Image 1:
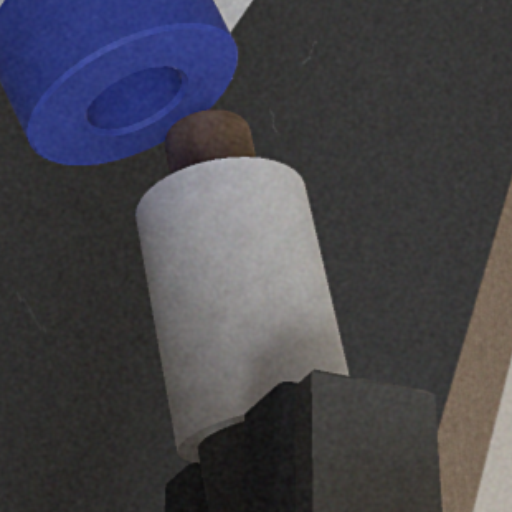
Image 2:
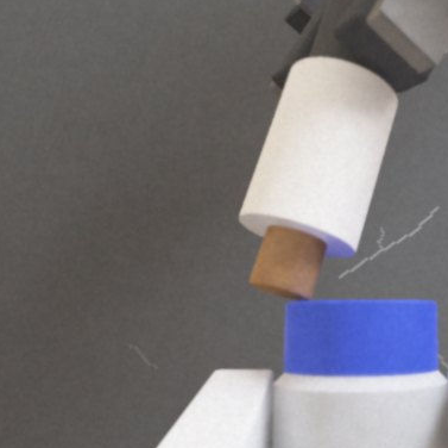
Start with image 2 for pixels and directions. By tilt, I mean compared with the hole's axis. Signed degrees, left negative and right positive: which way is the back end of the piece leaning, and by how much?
+15.7°

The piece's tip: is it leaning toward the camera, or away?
toward

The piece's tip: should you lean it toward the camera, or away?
away

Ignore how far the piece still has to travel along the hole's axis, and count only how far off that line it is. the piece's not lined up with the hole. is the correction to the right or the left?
to the right
